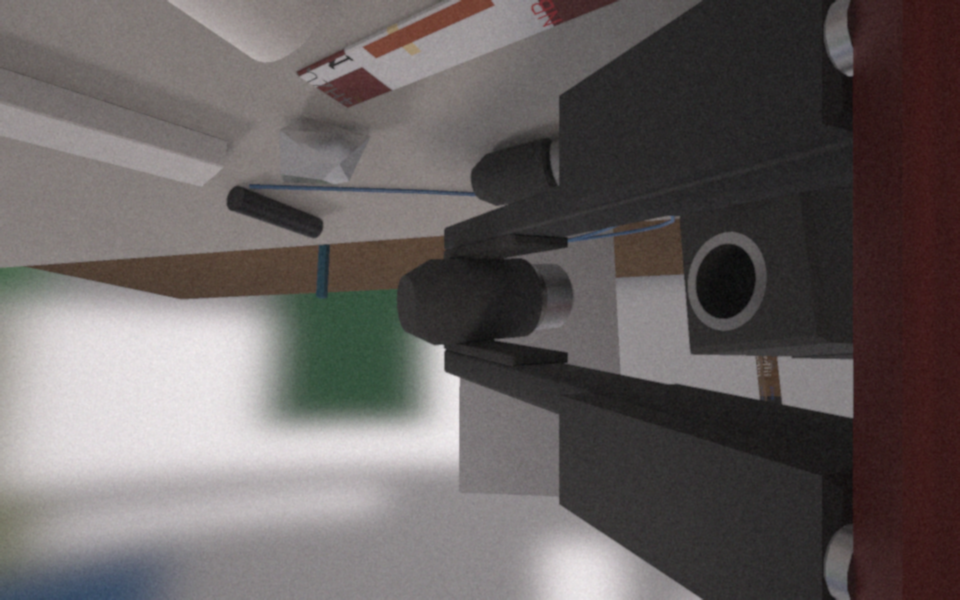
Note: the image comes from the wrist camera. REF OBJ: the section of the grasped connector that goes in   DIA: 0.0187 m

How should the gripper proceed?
Tilt the grasped connector's back end 5° up in the image and 9° away from the camera, pivoting on its tip. Move the grasped connector 6.9 mm up in the image and 31.1 mm toward the camera. Then slide it straight in.
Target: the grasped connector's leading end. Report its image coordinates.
[560, 295]
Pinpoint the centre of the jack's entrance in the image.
[723, 281]
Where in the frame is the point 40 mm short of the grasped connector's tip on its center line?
[433, 302]
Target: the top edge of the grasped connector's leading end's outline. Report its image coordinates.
[560, 273]
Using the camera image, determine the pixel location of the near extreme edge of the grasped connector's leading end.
[574, 296]
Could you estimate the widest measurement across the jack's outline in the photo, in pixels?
76 px
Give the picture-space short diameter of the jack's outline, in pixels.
60 px
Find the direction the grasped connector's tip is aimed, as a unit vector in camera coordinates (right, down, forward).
[0.89, -0.05, 0.46]
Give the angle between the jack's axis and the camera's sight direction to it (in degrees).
45°
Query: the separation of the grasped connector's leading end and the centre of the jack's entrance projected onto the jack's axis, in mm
28.8 mm
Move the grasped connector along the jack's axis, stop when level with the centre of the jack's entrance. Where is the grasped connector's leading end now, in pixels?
[642, 300]
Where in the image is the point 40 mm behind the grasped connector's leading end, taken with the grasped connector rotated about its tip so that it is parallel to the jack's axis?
[426, 287]
